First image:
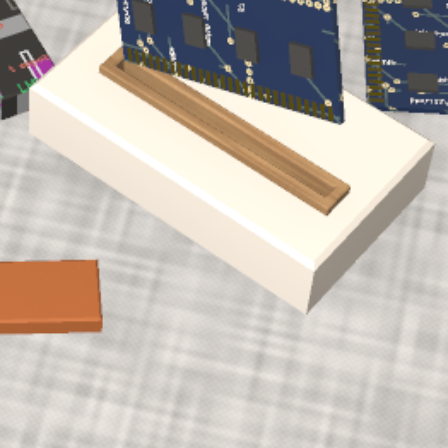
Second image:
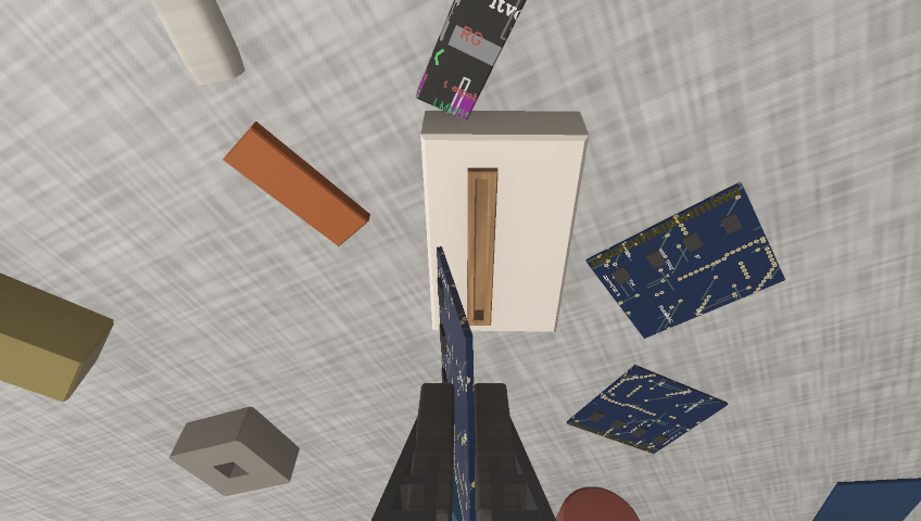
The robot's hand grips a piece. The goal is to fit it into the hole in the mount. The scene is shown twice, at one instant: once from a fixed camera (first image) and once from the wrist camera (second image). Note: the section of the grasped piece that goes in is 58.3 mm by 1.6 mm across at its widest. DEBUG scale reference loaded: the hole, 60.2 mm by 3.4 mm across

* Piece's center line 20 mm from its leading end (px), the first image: (222, 9)
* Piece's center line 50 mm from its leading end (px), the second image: (469, 450)
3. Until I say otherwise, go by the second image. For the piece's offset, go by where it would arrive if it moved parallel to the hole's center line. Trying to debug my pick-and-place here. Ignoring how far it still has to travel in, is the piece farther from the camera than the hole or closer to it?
Farther
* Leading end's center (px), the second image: (443, 337)
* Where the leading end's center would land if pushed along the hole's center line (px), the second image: (447, 276)
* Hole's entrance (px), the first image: (222, 123)
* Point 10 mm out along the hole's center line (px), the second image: (480, 278)
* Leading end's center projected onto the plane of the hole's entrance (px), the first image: (220, 171)
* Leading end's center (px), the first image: (230, 90)
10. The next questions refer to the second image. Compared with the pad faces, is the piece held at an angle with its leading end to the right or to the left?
Left
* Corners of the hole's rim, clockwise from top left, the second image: (476, 180), (488, 180), (483, 321), (474, 321)
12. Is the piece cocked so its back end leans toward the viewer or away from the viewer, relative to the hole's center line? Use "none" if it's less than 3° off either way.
Toward
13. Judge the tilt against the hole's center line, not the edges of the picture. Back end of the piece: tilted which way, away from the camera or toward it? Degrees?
Toward the camera, 20°
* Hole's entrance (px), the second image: (480, 258)
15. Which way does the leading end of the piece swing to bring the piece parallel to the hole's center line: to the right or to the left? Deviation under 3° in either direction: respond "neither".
Right
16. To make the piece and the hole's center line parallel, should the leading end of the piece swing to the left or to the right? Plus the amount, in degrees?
Right, 9°
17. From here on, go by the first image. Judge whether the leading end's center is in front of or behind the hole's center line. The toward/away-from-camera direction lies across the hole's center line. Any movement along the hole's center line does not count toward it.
In front
